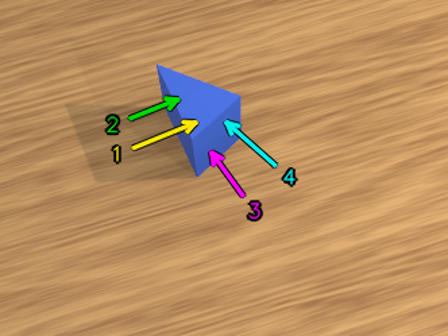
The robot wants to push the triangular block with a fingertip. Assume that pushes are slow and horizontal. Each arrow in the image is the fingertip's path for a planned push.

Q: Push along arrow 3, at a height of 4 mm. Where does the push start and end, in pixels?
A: From [242, 195] to [211, 152]

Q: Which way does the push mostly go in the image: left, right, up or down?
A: up

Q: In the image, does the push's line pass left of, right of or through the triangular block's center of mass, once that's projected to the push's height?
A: Through it

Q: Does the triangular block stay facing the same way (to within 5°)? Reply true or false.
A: true
